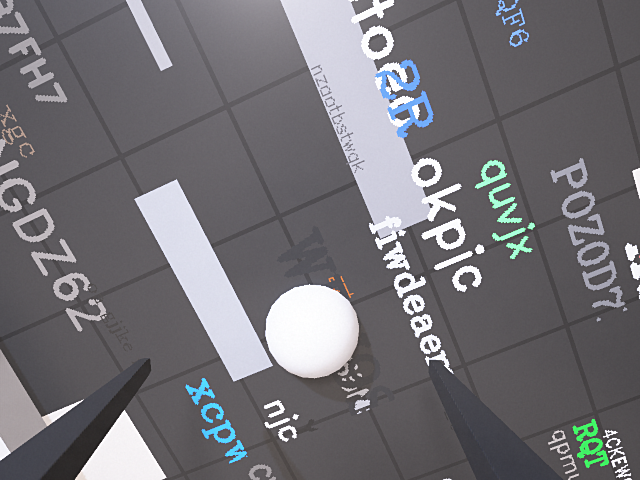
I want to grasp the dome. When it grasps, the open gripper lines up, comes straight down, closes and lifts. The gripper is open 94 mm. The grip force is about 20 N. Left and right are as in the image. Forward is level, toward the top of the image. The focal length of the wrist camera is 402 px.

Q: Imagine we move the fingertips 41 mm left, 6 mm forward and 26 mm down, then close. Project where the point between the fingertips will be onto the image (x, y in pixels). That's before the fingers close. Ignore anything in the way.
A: (192, 317)

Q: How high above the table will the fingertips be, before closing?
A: 12 mm

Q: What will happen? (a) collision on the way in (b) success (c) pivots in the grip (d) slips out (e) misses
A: a

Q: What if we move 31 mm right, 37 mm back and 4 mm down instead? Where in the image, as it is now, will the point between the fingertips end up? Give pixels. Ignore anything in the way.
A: (375, 452)
